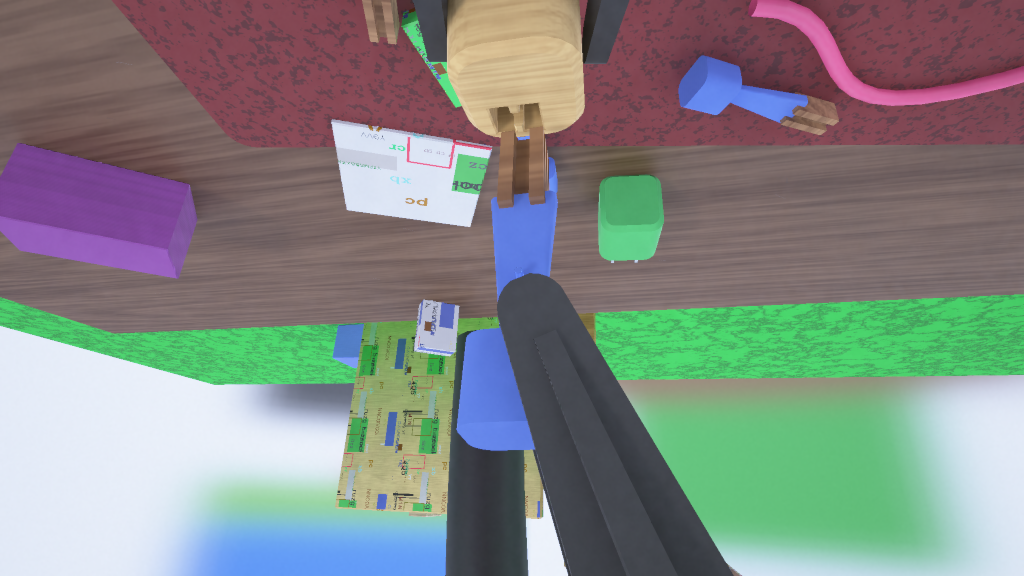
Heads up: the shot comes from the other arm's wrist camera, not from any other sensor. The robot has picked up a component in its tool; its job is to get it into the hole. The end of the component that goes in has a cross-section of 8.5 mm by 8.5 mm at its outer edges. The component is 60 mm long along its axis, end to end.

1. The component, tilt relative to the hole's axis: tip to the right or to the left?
right

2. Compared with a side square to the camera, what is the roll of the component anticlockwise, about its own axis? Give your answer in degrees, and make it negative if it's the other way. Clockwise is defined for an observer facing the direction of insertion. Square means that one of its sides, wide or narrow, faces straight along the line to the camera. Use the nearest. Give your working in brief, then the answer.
Across its tip, its midline runs from (506, 147) to (545, 142)
Square to the camera, that would run from (506, 144) to (545, 145)
So it's rolled about 11° anticlockwise
Final answer: +11

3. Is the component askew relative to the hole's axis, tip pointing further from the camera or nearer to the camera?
further

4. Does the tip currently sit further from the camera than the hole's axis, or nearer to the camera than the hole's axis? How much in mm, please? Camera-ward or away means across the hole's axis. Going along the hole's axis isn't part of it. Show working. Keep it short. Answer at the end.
Tip at (525, 145), hole at (516, 119)
Gap along the axis ≈ 3.9 mm
Pushed straight in, it lands at (525, 127)
Its miss has a component of 8.2 px further from the camera
Scale that way ≈ 2.52 px/mm
Offset = 8.2 / 2.52 = 3.3 mm
Final answer: 3.3 mm further

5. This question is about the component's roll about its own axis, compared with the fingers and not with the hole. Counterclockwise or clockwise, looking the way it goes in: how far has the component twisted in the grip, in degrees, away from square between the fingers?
counterclockwise, 13 degrees

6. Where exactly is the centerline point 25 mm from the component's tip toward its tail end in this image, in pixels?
(523, 239)

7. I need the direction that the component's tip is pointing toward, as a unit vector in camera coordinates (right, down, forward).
[0.03, -0.83, 0.55]

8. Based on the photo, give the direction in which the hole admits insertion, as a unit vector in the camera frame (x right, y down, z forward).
[-0.02, -0.98, 0.19]

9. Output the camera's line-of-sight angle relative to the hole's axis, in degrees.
60

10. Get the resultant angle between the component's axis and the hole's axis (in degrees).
23
